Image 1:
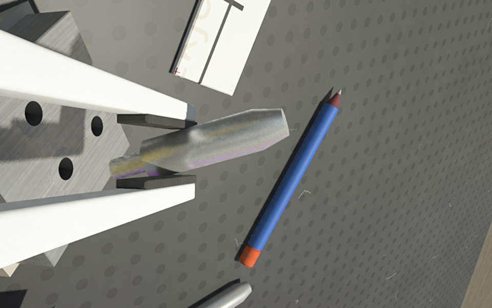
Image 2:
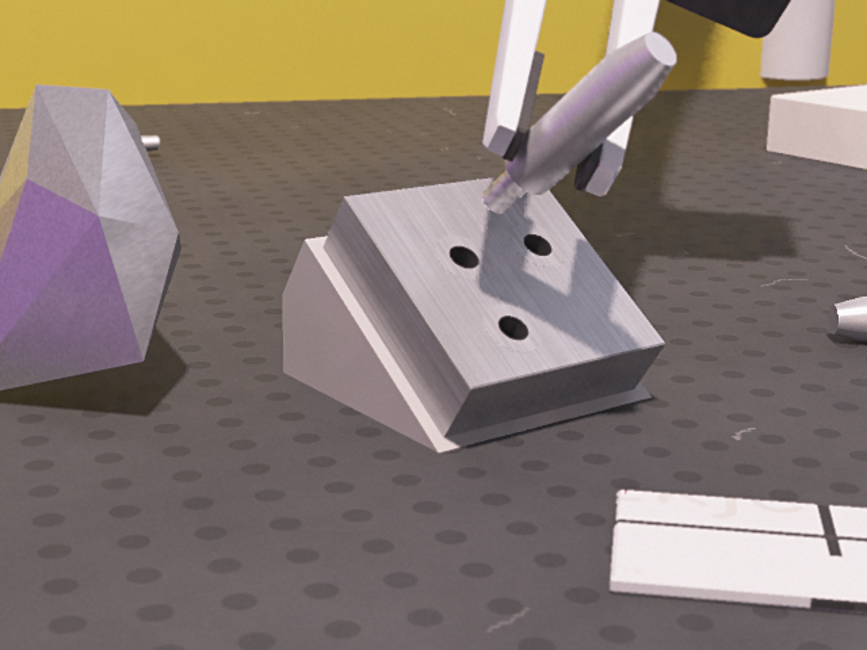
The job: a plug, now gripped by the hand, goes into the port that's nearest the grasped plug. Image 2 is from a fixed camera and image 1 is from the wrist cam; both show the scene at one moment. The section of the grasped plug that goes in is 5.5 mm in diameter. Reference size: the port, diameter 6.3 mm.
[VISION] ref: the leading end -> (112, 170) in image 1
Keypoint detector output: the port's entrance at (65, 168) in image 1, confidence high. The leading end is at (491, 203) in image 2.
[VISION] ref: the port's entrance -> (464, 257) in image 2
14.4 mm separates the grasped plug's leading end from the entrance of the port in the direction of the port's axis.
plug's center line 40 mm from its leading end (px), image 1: (256, 130)
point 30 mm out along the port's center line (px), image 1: (165, 171)
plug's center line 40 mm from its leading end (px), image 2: (631, 75)
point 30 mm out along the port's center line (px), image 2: (523, 141)
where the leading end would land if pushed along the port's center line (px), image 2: (464, 257)
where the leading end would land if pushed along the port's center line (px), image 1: (65, 168)
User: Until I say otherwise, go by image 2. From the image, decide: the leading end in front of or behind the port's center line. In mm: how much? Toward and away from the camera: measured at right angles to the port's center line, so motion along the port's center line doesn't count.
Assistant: behind, 0.1 mm
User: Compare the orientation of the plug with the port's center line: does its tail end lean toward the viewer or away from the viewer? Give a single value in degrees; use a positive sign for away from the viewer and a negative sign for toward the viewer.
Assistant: -2
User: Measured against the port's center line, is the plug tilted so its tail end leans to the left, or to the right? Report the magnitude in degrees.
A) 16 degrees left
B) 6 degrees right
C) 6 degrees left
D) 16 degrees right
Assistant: D
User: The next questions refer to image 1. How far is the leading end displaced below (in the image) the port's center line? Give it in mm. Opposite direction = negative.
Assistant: 0.0
